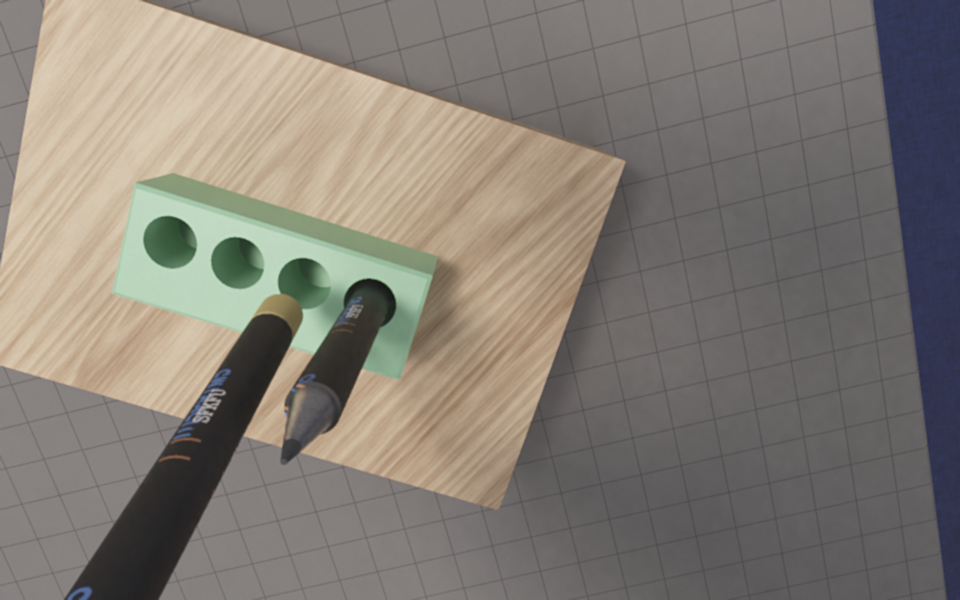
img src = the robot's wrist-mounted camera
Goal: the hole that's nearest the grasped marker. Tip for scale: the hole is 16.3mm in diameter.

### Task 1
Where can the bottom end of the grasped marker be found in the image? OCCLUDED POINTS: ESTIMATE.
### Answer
[282, 312]
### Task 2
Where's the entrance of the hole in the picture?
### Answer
[304, 283]
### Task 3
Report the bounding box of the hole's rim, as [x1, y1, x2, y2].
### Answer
[277, 257, 330, 309]
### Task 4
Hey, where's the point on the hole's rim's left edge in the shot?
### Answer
[277, 283]
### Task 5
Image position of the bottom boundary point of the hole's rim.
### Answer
[305, 309]
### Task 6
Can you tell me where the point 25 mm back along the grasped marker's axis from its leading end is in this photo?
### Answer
[257, 355]
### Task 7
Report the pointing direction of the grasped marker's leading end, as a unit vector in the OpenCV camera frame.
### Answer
[0.01, -0.39, 0.92]
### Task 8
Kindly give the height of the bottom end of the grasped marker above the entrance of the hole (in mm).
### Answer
30
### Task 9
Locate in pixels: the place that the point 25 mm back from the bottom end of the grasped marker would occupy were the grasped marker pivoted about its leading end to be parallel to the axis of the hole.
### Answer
[255, 341]
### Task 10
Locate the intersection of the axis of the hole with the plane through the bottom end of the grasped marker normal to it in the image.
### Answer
[279, 310]
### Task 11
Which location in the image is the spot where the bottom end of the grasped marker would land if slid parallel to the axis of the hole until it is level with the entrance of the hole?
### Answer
[306, 286]
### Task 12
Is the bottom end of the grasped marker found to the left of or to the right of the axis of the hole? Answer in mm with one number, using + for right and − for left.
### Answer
1
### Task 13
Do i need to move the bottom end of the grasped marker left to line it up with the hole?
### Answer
Yes
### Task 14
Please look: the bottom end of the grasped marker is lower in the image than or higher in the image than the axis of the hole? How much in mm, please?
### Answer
1 mm lower
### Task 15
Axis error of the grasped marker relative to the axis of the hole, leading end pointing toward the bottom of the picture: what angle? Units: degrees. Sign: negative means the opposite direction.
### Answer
-8
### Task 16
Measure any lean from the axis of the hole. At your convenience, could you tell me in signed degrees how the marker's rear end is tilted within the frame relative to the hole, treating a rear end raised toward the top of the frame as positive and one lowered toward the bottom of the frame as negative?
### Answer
-8°
